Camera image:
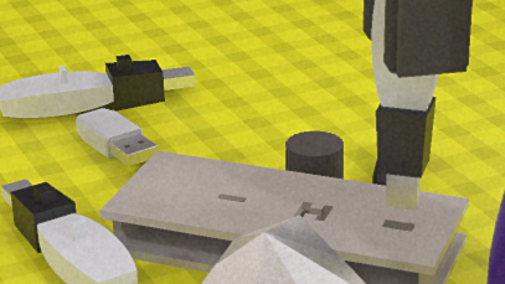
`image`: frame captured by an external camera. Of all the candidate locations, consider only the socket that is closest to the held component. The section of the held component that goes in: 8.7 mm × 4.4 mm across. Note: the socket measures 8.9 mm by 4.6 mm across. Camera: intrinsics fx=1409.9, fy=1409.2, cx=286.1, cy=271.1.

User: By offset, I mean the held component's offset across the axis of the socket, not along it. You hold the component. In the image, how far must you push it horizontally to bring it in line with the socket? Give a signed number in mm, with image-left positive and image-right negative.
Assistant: +1.0 mm
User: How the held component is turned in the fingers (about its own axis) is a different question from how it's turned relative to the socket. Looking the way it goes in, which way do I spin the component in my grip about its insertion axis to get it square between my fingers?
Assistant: Counterclockwise
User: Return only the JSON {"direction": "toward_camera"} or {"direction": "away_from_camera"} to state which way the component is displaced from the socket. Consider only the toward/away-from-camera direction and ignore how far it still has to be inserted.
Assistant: {"direction": "toward_camera"}
